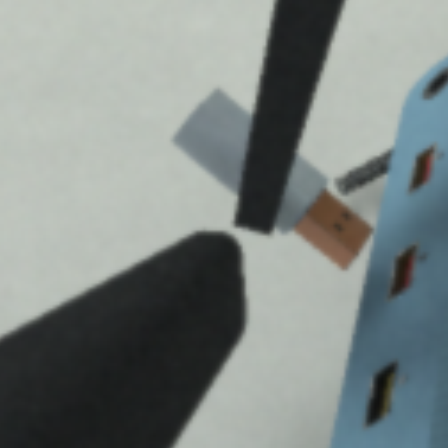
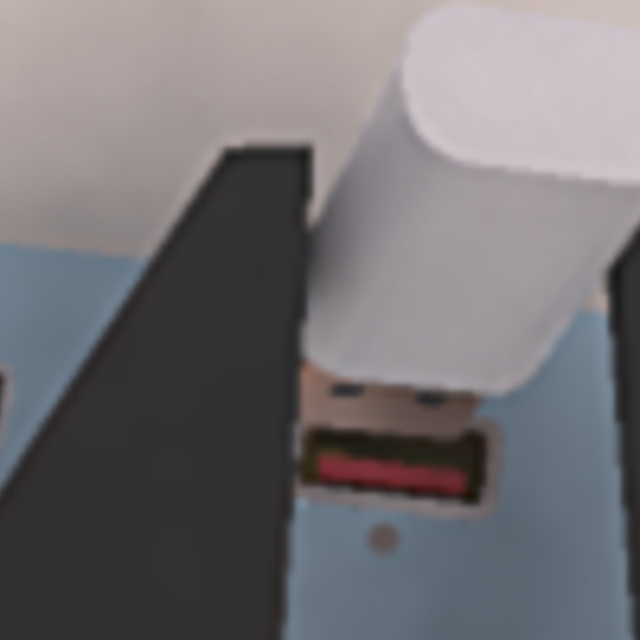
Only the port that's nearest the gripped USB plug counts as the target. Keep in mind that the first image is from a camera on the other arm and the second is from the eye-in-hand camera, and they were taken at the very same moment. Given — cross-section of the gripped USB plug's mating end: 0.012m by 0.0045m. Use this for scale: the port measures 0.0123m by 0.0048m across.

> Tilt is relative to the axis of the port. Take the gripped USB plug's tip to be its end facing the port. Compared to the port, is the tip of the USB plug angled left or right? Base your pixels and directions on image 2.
Left.
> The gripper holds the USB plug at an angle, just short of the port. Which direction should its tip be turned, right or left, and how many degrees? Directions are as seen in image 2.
Right, 14.4 degrees
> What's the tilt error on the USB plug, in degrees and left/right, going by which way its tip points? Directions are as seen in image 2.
14.4° left
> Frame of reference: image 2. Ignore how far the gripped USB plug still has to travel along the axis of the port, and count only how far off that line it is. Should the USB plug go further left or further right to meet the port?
right
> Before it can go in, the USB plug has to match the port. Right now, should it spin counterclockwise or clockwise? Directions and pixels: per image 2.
clockwise
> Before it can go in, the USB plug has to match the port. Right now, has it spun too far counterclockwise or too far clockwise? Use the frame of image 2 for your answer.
counterclockwise
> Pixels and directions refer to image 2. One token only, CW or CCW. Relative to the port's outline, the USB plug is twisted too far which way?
CCW
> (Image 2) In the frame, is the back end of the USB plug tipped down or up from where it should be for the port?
up
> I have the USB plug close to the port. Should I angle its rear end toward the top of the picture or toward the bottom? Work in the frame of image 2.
Bottom
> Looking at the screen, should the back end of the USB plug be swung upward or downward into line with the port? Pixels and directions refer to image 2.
downward
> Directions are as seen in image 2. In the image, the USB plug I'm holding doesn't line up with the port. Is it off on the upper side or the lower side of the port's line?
upper
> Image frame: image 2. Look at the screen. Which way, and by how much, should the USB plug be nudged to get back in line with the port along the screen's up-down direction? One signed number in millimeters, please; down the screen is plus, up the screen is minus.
+1.8 mm
